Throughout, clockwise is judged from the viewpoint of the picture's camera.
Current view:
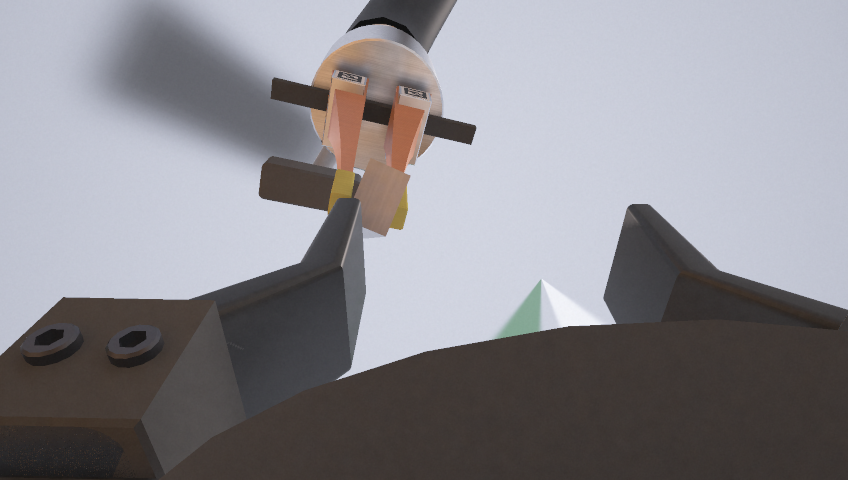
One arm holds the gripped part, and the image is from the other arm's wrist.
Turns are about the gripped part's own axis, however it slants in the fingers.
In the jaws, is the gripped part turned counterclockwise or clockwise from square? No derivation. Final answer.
Clockwise

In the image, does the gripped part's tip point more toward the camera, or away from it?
Toward

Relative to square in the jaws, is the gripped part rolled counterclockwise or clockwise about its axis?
Clockwise
